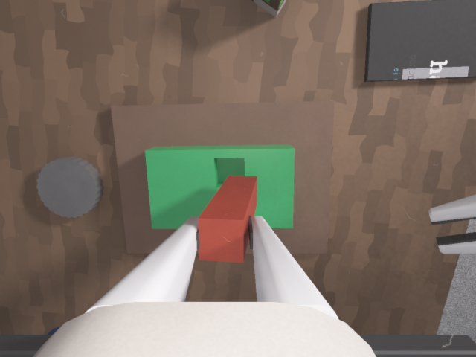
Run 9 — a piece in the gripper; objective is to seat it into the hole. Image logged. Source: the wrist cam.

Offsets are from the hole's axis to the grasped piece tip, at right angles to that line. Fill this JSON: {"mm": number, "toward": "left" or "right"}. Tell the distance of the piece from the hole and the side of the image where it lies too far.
{"mm": 11.0, "toward": "right"}

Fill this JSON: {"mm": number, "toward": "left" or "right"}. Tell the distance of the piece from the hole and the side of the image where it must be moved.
{"mm": 11.0, "toward": "left"}

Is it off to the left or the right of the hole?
right

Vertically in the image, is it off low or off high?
Low

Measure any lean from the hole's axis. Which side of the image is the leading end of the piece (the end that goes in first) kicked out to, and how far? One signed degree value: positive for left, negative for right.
-5°

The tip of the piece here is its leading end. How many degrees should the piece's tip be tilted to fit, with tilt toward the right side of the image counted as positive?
-5°

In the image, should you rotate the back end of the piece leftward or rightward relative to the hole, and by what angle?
Rightward, 5°
